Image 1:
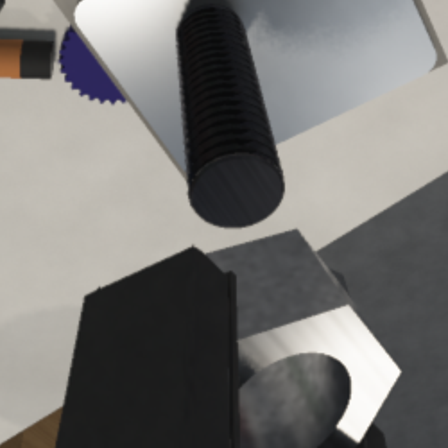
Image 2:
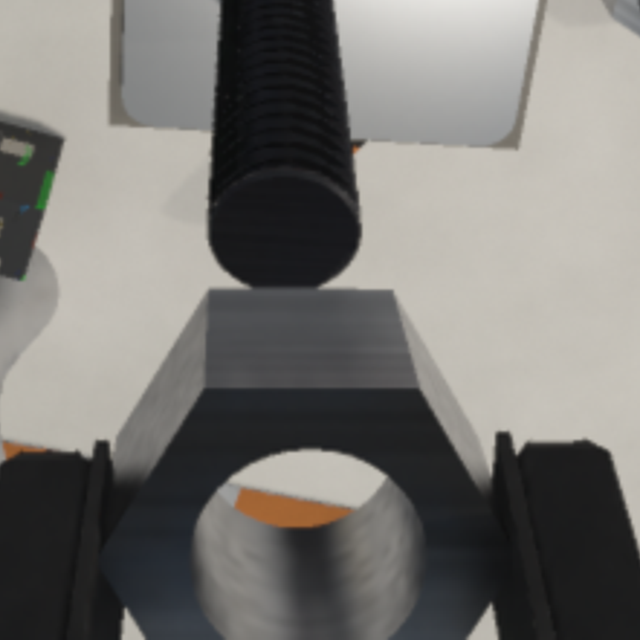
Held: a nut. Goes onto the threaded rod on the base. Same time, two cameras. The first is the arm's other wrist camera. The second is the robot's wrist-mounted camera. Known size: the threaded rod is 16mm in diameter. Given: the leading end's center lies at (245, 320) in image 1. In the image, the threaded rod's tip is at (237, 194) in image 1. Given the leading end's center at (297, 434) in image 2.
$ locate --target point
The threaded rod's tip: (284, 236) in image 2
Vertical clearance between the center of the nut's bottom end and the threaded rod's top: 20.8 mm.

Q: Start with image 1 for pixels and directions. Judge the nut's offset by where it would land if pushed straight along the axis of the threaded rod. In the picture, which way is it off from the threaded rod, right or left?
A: left
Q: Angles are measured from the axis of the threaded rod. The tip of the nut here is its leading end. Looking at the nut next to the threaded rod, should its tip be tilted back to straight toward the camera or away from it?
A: Its tip should be tilted back toward the camera.
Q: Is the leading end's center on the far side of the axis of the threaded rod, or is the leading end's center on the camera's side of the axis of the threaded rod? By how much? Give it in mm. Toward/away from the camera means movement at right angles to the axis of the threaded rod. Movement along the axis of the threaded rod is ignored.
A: Far side, 1.5 mm
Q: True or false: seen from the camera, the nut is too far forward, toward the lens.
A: False
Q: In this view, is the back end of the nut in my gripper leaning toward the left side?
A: No
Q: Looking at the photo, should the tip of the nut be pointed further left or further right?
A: It should be pointed further right.
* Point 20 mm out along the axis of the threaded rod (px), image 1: (256, 304)
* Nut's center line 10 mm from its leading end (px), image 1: (275, 384)
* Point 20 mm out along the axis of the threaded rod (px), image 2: (289, 405)
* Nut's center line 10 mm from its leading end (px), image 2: (305, 523)
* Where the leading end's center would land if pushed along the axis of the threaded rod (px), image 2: (290, 254)
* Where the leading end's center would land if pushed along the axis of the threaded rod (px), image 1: (227, 203)
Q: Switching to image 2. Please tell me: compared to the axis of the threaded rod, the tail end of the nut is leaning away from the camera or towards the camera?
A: Towards
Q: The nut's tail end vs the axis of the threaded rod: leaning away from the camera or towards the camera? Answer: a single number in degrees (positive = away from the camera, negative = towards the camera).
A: -15
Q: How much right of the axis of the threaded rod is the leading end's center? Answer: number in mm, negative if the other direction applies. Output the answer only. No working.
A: +0.6
